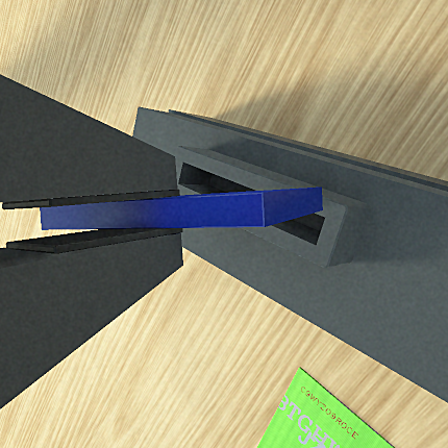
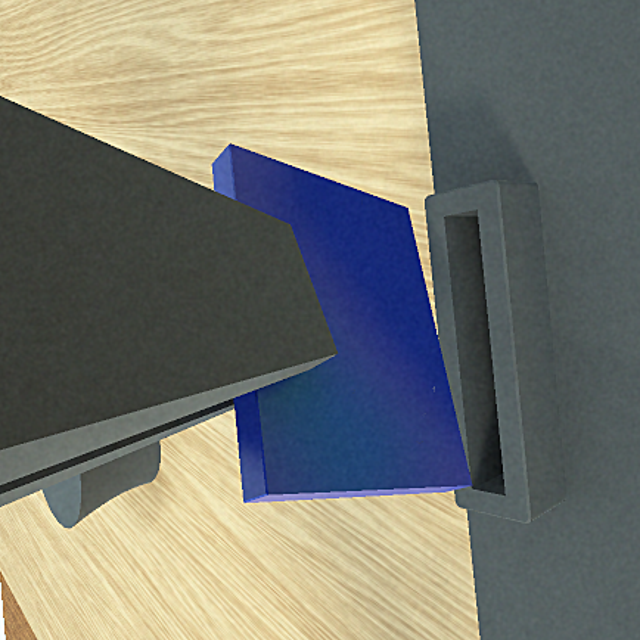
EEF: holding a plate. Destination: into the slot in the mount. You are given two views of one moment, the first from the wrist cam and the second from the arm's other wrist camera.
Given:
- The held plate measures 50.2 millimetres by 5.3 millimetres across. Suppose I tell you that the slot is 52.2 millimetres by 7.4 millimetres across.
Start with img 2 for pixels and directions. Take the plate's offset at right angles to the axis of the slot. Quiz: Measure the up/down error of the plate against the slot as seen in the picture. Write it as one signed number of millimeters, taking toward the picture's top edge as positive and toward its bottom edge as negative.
+5 mm

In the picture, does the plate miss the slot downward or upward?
It misses upward in the picture.

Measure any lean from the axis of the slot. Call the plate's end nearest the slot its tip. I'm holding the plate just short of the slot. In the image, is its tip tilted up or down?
Down

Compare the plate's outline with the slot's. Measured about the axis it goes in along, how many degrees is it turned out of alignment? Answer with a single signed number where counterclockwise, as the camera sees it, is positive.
+21 degrees

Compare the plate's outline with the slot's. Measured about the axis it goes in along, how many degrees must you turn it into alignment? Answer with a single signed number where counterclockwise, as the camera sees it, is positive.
-21 degrees
